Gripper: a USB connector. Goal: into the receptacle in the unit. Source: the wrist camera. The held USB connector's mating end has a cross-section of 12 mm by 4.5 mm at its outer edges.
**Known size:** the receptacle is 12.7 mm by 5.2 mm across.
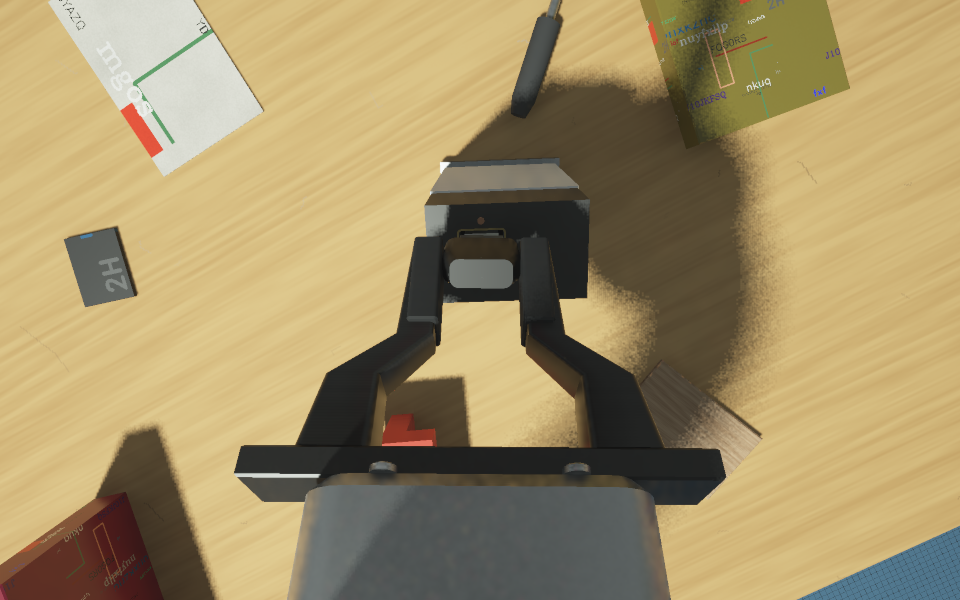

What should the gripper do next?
Twist the USB connector 3 degrees counterclockwise, as seen from its tail end. Then slide it straight in.
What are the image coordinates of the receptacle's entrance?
(481, 239)
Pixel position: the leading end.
(481, 242)
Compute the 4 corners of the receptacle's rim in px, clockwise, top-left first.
(458, 231), (503, 229), (504, 247), (459, 249)
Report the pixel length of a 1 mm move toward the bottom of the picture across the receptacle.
3.4
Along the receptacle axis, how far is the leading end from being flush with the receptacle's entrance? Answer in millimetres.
Hard to tell when looking along the axis: about 0 to 14 mm. A side view would help.
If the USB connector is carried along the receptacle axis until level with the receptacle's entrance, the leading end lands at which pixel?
(481, 240)
